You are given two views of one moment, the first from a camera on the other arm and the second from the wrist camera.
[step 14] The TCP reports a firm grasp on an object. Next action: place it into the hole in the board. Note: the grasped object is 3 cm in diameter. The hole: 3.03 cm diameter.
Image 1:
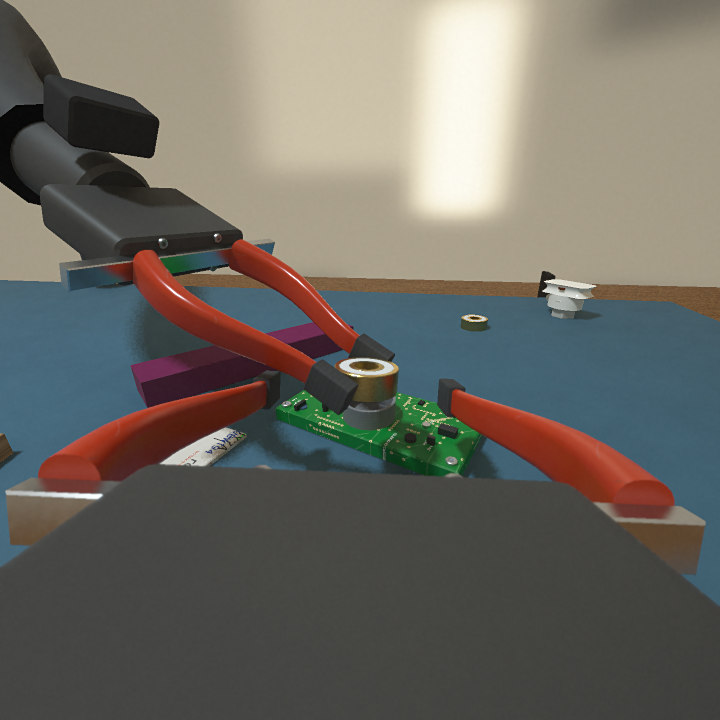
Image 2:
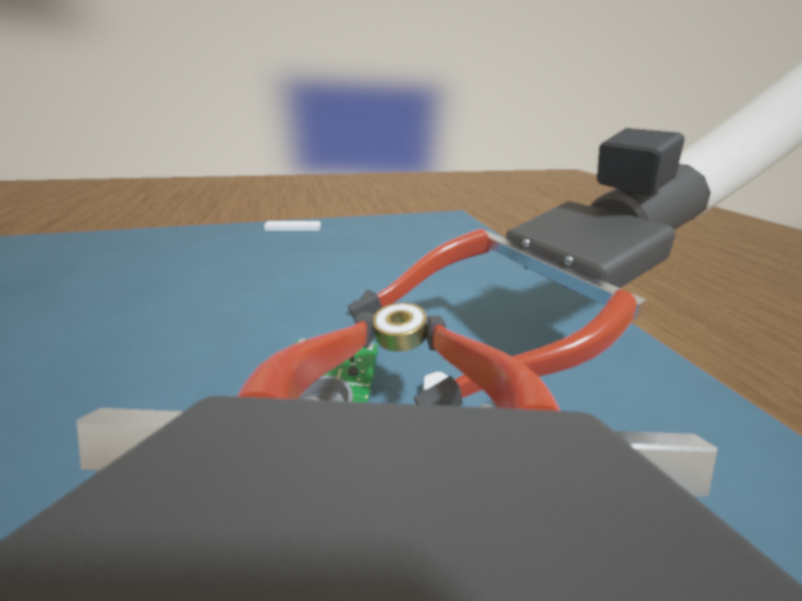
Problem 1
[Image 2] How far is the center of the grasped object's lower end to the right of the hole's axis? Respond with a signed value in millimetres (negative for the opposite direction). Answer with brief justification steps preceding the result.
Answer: Bottom at (401, 334), hole at (322, 397)
Gap along the axis ≈ 31.8 mm
Pushed straight in, it lands at (399, 374)
Its miss has a component of 77.4 px right
Scale that way ≈ 1.69 px/mm
Offset = 77.4 / 1.69 = 45.8 mm
So: 45.8
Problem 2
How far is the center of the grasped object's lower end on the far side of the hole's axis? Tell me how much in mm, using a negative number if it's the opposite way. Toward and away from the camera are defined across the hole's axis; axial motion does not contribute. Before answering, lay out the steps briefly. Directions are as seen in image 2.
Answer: Image 2: bottom at (401, 334), hole at (322, 397)
Image 1: bottom at (365, 389), hole at (368, 398)
Let g be the gap along the axis, d the offset away from image 2's camera, and s the offset to the right in image 2
s ≈ 45.8 mm
In image 2 it looks 25.9 mm out along the axis: 0.67 g + 0.73 d - 0.13 s = 25.9
In image 1 it looks 4.0 mm out along the axis: 0.87 g - 0.16 d - 0.47 s = 4.0
Solving: g = 32.0 mm, d = 14.3 mm
So: 14.3
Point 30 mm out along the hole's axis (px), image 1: (369, 354)
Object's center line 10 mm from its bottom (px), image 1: (366, 369)
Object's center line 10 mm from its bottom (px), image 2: (399, 320)
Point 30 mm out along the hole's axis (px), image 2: (317, 357)
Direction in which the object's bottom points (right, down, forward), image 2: [0.09, 0.84, 0.54]
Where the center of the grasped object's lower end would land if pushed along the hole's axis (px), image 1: (365, 444)
